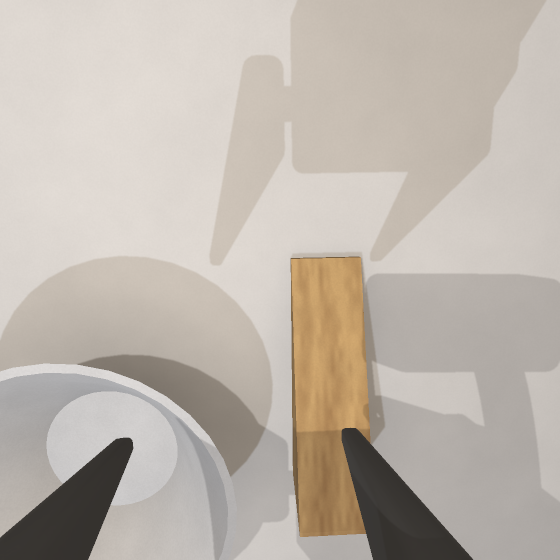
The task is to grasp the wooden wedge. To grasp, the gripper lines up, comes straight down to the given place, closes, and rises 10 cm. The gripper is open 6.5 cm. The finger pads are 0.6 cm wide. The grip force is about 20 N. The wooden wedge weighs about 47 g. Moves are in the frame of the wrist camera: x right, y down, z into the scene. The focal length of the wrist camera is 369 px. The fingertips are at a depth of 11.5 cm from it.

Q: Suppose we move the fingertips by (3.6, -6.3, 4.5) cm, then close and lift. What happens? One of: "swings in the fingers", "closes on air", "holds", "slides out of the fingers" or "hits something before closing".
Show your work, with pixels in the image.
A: Open fingertips: (258, 252) and (407, 248)
Their height above the table: 1.1 cm
Way in: clear.
Between the pads: nothing. They close 2.8 cm to the side of it.
Answer: closes on air

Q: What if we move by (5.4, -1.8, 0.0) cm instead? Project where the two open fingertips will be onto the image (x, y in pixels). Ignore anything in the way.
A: (306, 386) and (510, 378)

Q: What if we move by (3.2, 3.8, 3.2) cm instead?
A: (244, 504) and (406, 496)

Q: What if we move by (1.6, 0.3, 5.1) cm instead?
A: (214, 400) and (357, 394)

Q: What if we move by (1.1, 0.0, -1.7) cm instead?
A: (148, 473) and (391, 461)
